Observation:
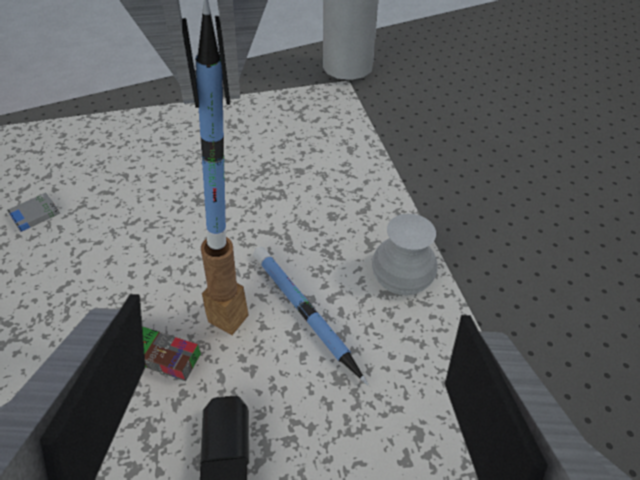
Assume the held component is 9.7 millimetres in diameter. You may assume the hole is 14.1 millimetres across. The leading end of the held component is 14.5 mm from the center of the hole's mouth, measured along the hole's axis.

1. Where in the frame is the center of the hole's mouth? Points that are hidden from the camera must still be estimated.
(216, 247)

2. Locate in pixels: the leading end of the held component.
(216, 242)

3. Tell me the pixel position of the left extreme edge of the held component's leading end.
(209, 243)

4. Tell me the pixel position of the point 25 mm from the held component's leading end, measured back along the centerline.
(215, 210)

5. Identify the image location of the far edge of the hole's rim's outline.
(215, 237)

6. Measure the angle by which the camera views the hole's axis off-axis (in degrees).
39 deg

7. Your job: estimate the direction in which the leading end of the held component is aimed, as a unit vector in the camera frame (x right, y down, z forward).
[-0.12, 0.65, 0.75]

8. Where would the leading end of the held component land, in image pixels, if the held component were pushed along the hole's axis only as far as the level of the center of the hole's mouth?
(219, 259)

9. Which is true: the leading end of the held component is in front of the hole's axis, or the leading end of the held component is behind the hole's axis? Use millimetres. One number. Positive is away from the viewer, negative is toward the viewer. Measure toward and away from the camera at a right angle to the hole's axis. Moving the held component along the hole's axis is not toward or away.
-8.9

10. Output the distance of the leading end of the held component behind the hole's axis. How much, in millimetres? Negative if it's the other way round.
-8.9

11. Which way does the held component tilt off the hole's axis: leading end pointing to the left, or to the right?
left

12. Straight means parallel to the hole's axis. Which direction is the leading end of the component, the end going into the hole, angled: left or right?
left

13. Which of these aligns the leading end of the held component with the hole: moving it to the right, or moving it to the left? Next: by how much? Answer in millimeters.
left, 0.3 mm

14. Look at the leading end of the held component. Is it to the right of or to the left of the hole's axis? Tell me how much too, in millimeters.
right, 0.3 mm
